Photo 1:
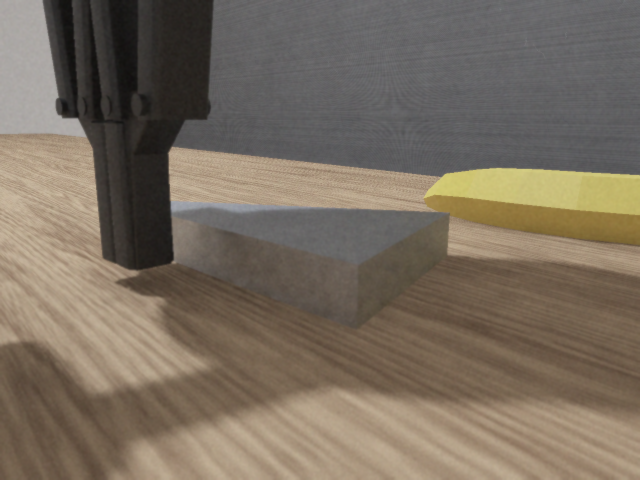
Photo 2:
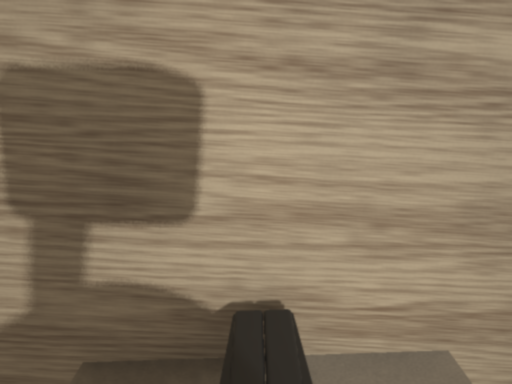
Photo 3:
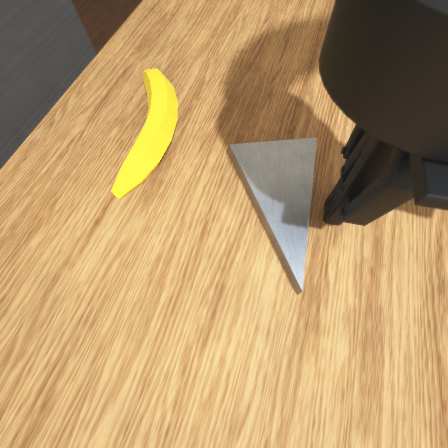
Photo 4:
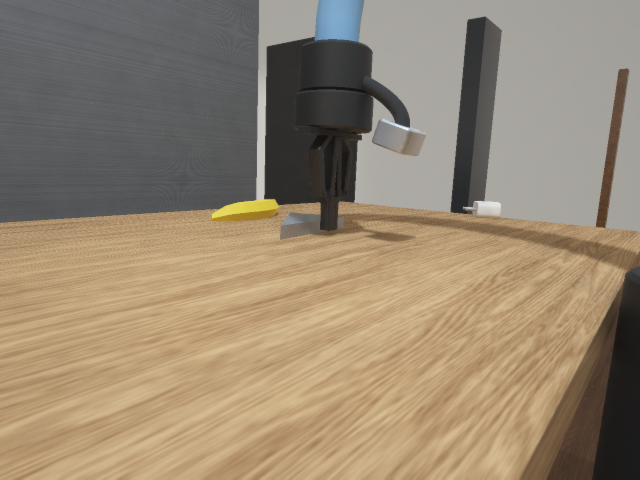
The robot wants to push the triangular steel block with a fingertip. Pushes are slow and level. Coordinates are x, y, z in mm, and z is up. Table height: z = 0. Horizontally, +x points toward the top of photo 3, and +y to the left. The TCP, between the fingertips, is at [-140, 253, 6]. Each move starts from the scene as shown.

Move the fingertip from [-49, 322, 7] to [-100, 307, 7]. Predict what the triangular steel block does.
It slides, and turns counterclockwise by about 15° (seen from above).

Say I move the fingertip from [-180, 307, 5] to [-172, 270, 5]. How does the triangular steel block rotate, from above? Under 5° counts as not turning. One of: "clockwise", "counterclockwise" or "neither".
counterclockwise

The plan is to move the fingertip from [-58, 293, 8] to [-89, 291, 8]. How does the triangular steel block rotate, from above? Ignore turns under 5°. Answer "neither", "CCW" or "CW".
neither

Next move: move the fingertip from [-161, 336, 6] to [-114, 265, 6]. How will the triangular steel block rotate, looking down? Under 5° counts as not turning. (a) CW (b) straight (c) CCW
c

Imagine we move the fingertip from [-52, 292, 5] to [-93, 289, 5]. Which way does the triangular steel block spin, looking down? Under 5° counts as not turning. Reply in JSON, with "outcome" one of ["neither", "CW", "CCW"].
{"outcome": "neither"}

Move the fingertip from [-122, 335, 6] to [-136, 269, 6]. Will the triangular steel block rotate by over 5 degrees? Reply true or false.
true

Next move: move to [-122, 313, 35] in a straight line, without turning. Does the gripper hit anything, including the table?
Yes.

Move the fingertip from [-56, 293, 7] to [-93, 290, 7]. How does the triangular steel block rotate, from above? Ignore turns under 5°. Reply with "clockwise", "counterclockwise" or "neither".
neither

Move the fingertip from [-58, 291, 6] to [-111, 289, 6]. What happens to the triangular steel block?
It slides along with almost no turn.

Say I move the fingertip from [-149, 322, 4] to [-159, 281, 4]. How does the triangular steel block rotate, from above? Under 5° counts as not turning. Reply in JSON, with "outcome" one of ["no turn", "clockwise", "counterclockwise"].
{"outcome": "counterclockwise"}
